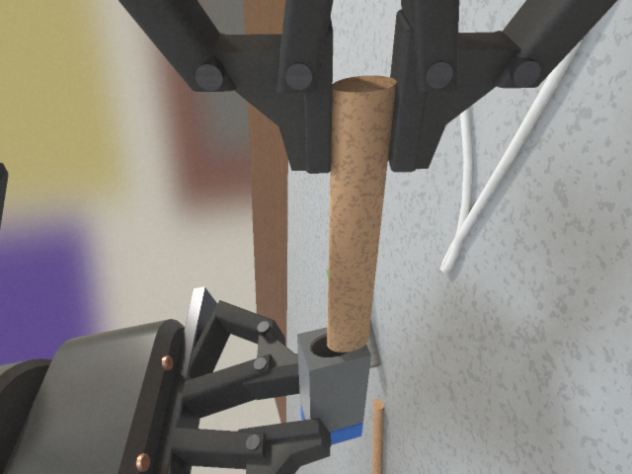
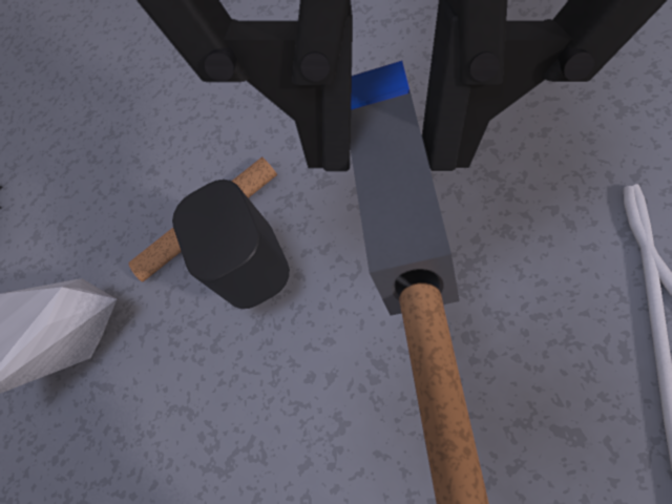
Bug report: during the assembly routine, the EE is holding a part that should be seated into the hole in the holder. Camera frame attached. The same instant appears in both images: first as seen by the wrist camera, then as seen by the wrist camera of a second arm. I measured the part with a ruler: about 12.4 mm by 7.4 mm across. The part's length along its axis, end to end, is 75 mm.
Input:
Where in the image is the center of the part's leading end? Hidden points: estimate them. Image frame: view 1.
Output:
[348, 340]
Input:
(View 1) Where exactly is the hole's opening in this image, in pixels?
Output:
[333, 344]
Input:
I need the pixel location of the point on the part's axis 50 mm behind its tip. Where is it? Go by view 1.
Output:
[357, 197]
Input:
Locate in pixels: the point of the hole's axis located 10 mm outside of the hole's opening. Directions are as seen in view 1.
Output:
[334, 321]
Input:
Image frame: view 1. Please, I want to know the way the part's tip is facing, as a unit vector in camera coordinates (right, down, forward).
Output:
[0.00, 0.76, 0.65]
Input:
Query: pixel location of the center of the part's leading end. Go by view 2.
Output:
[420, 299]
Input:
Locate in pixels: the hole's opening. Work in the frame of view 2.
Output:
[417, 288]
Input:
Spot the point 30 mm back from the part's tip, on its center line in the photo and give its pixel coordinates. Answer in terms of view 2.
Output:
[457, 479]
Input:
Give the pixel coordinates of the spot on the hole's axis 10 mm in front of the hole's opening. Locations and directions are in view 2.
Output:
[428, 342]
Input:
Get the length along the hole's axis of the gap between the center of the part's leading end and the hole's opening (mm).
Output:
0 mm
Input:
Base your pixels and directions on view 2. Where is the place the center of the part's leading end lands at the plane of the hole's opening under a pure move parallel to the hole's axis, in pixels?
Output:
[420, 298]
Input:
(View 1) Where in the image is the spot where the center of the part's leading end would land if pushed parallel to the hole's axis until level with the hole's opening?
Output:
[348, 341]
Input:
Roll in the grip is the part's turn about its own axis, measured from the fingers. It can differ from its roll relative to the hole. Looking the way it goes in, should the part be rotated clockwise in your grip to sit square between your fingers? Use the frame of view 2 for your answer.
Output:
Yes
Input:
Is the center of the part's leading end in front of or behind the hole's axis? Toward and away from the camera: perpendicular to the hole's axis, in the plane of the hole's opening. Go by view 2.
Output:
Behind
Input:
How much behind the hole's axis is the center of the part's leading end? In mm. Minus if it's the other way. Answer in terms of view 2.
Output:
+4
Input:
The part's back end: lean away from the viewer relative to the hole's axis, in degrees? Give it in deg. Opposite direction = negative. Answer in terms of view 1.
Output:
0
